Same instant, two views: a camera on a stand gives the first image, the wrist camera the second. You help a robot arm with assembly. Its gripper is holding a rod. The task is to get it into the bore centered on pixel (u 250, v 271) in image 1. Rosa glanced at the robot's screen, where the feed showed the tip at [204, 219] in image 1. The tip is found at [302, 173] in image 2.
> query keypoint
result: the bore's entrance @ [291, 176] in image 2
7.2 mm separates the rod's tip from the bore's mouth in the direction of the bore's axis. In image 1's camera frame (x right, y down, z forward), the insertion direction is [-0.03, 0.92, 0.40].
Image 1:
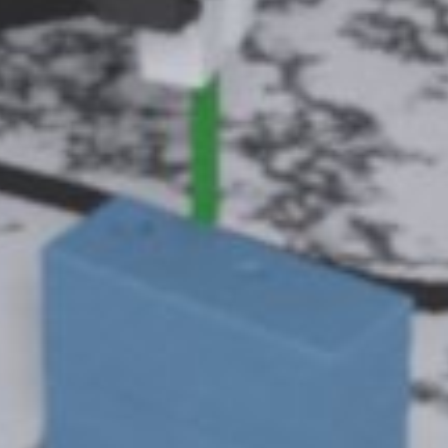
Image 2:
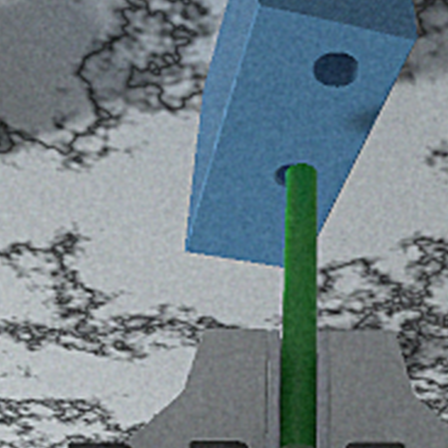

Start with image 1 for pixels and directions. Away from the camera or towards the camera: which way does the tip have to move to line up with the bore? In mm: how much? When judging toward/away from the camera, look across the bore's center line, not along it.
towards, 5 mm
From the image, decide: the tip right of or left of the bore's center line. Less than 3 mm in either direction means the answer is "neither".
left
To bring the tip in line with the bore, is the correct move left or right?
right
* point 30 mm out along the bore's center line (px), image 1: [252, 113]
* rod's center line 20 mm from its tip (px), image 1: [205, 114]
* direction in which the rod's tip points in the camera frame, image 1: [-0.03, 0.92, 0.40]
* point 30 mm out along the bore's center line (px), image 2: [287, 330]
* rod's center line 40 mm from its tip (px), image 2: [298, 409]
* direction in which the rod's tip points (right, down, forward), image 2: [0.00, -0.89, 0.46]
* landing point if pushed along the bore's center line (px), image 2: [302, 139]
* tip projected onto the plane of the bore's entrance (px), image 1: [204, 256]
